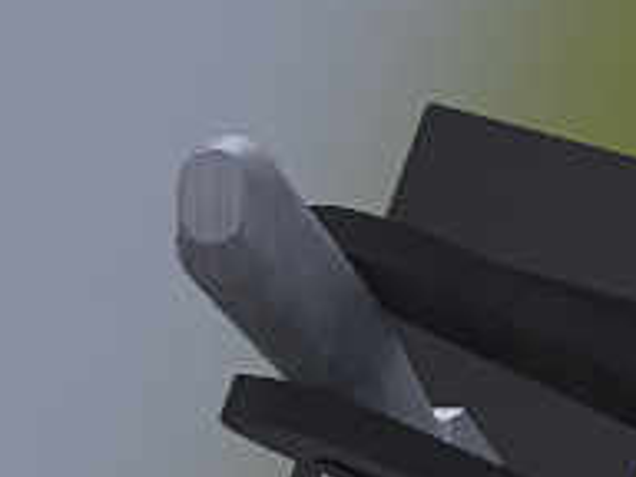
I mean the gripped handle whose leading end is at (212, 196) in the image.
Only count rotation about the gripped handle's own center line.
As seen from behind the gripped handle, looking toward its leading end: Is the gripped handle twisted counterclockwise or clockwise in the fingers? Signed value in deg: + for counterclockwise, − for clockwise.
-18

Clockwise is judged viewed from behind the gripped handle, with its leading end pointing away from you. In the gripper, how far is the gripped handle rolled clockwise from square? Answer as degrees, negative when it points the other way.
18
